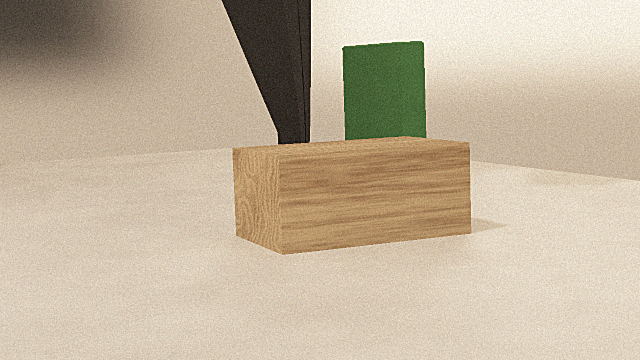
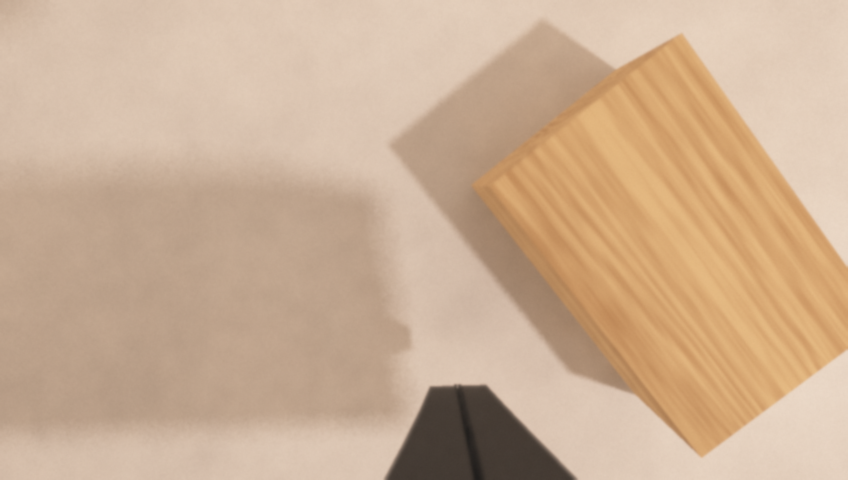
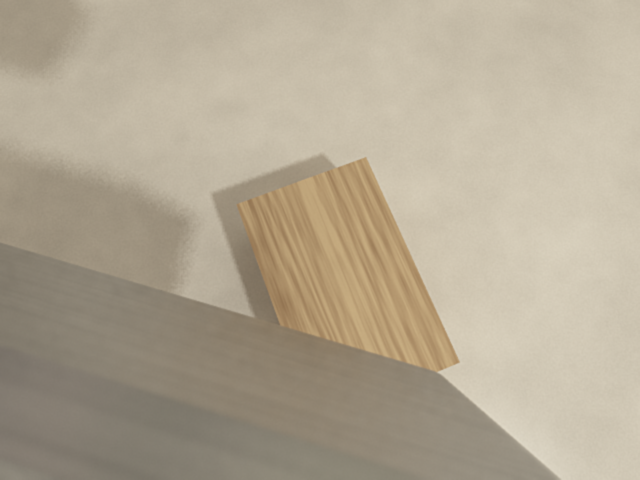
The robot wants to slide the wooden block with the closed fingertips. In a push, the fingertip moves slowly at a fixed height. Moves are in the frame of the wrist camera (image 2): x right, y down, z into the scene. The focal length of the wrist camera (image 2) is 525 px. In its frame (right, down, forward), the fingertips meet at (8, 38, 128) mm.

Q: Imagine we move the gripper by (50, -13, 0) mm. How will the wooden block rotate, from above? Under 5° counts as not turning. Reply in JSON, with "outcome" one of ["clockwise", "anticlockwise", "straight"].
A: {"outcome": "anticlockwise"}

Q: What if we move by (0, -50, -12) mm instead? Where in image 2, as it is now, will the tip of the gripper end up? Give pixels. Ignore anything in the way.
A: (460, 181)

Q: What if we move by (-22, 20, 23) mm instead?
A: (376, 438)

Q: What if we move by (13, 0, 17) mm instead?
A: (501, 375)

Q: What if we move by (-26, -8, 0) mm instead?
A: (349, 362)

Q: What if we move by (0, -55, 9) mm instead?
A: (455, 174)

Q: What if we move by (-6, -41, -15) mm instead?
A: (436, 225)

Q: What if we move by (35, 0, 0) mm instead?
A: (599, 393)
